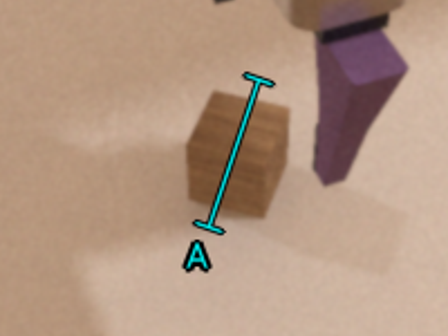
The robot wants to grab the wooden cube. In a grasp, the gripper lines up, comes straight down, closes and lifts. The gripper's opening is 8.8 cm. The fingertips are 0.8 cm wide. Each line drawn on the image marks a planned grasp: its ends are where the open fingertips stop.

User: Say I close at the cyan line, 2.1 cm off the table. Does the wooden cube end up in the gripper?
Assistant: Yes
